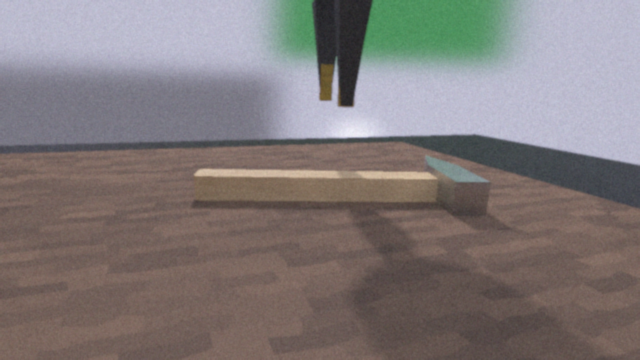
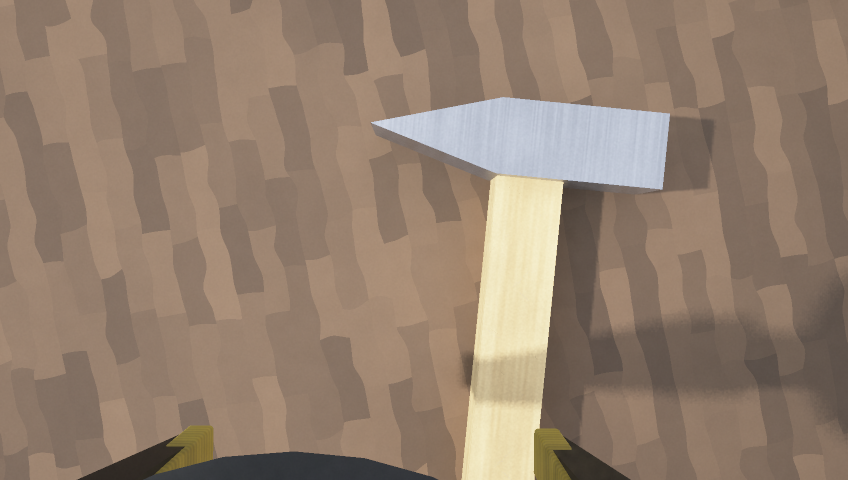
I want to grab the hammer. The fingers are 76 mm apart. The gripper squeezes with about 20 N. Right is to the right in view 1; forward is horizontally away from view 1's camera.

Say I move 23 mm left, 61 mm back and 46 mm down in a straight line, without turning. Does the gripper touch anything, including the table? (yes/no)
no
